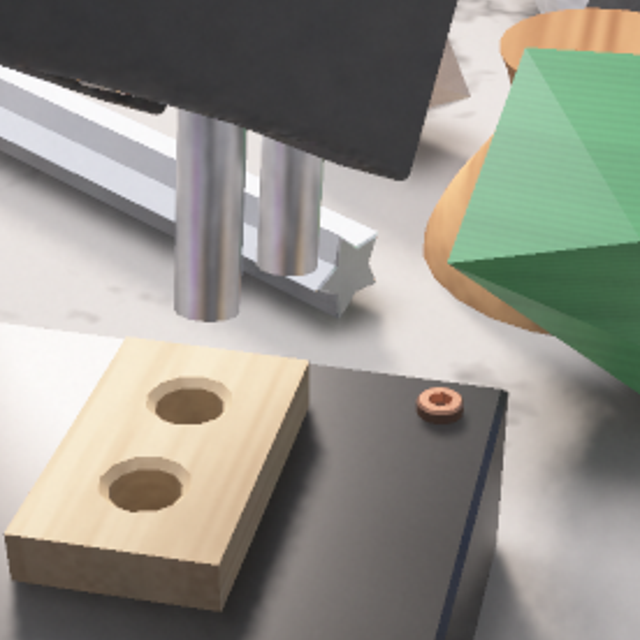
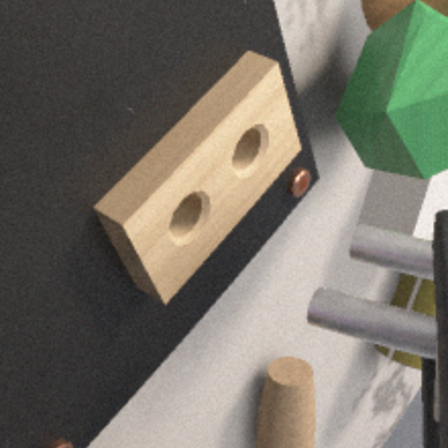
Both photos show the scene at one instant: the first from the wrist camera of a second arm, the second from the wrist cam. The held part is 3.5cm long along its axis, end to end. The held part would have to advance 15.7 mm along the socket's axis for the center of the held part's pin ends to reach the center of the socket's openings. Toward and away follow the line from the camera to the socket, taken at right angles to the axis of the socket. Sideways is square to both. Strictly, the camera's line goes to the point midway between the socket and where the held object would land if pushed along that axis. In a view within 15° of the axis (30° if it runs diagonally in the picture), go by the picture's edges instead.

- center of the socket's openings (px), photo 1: (168, 440)
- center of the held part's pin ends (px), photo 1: (248, 287)
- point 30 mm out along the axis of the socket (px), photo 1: (142, 95)
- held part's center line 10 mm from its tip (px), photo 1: (253, 156)
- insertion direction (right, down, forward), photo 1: [-0.04, 0.79, 0.61]
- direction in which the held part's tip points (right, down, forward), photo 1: [-0.09, 0.89, 0.45]
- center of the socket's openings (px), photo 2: (221, 184)
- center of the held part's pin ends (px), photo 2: (337, 272)
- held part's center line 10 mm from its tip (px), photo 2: (418, 293)
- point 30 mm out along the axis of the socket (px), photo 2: (441, 284)
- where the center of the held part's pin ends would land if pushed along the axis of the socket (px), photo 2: (232, 221)
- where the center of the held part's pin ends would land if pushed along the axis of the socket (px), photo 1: (254, 455)
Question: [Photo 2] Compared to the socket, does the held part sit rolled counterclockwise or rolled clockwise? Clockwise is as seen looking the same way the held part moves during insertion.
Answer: clockwise
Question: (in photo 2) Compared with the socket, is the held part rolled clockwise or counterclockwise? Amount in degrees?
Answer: 15° clockwise
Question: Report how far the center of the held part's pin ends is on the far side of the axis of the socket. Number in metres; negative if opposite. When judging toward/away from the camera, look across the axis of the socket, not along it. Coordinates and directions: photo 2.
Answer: 0.006
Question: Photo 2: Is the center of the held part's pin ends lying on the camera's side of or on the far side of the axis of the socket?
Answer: far side
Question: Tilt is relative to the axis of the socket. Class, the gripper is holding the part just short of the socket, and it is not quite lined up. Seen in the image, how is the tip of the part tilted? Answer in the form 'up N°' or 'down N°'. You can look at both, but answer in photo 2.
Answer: down 9°
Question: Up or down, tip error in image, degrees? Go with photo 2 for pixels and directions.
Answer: Down 9°
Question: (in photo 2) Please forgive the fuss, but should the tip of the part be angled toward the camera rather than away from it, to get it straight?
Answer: No
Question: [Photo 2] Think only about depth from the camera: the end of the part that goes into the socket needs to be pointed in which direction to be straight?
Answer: Away from the camera
